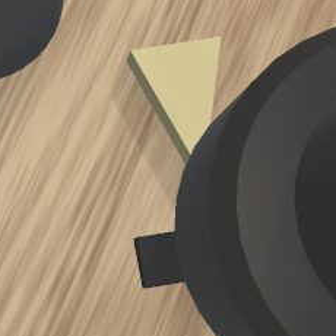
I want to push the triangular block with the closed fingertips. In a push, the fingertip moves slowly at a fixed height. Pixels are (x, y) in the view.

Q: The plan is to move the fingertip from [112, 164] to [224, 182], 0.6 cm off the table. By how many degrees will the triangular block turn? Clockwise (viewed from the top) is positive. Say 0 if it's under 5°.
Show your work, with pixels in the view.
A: In the view, it goes mostly right.
The center of mass is at [181, 91].
The push's line passes below the center of mass.
Pushing right, below the center of mass, turns it counterclockwise.
Answer: -20
